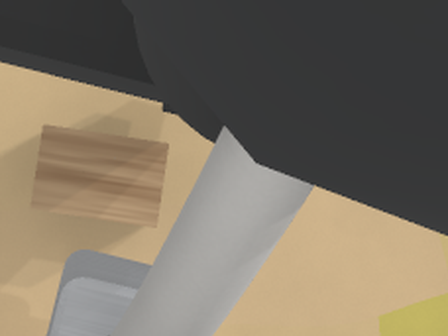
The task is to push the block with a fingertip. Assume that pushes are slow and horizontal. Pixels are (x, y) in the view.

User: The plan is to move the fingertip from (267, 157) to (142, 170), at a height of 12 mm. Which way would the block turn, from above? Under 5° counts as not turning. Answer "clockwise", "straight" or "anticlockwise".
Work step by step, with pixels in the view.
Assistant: In the view, it goes mostly left.
The center of mass is at (99, 176).
The push's line passes through the center of mass.
Pushing left, through the center of mass, slides it with almost no turn.
Answer: straight
